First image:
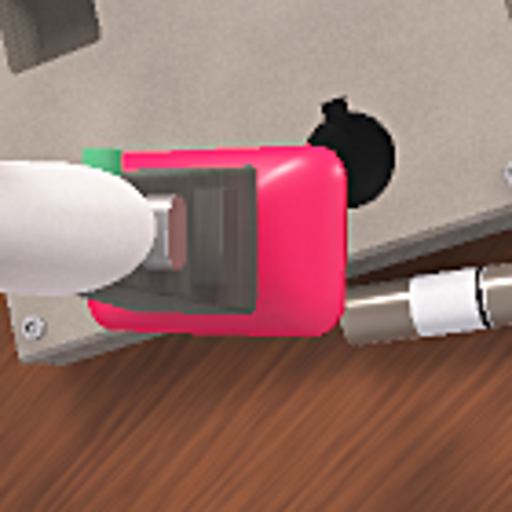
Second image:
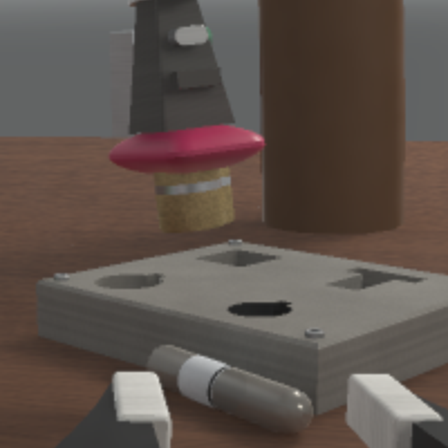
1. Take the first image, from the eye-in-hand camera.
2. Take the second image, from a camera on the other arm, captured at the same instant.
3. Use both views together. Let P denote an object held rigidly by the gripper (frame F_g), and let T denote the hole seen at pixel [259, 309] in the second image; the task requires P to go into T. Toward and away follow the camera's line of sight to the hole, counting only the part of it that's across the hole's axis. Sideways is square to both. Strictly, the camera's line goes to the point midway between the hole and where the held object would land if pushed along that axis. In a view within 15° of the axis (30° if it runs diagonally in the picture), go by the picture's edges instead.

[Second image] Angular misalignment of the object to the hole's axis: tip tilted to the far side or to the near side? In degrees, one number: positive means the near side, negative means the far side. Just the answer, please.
3
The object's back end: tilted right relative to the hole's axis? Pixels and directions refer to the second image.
no
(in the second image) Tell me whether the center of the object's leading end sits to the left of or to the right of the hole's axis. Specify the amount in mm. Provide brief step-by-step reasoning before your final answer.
Tip at (192, 227), hole at (259, 309)
Gap along the axis ≈ 22.5 mm
Pushed straight in, it lands at (193, 314)
Its miss has a component of 66.0 px left
Scale that way ≈ 3.85 px/mm
Offset = 66.0 / 3.85 = 17.1 mm
=> left, 17.1 mm
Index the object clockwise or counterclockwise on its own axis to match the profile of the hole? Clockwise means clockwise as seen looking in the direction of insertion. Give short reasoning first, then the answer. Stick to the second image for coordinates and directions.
Across its tip, its midline runs from (160, 233) to (224, 222)
Matched to the hole, that would run from (166, 233) to (217, 222)
So it's rolled about 17° clockwise
=> counterclockwise
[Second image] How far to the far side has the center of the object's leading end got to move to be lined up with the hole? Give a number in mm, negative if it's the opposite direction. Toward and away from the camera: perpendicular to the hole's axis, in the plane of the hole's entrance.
4.9
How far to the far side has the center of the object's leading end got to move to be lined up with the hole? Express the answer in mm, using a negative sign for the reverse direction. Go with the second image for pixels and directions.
4.9
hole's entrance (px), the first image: (348, 160)
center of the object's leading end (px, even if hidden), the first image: (273, 246)
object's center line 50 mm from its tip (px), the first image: (90, 232)
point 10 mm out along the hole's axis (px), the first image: (329, 150)
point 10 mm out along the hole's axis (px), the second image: (259, 271)
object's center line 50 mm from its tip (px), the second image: (169, 31)
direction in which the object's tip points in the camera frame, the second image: [0.12, 0.99, 0.12]
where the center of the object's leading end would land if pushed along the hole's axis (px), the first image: (321, 259)
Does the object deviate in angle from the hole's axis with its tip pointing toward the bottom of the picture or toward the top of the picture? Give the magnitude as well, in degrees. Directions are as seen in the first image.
up, 5 degrees
